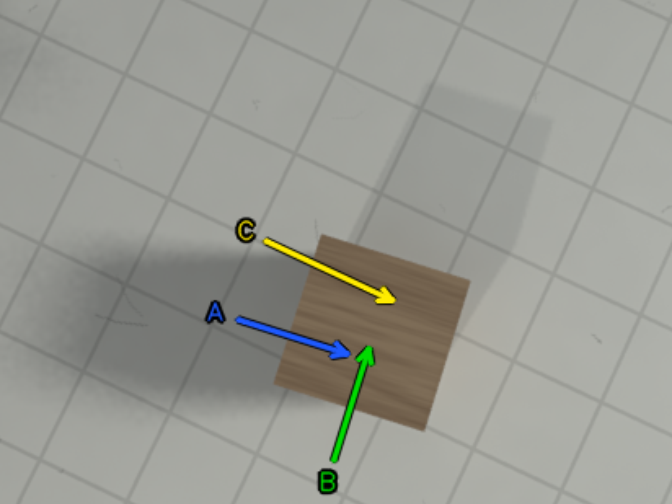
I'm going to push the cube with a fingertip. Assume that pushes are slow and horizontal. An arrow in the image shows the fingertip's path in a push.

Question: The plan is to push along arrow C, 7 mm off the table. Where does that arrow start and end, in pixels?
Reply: From [266, 241] to [392, 300]

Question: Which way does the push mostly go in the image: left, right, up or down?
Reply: right

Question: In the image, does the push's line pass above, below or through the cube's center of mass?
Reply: Above it

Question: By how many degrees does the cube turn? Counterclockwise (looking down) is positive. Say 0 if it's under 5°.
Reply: -23
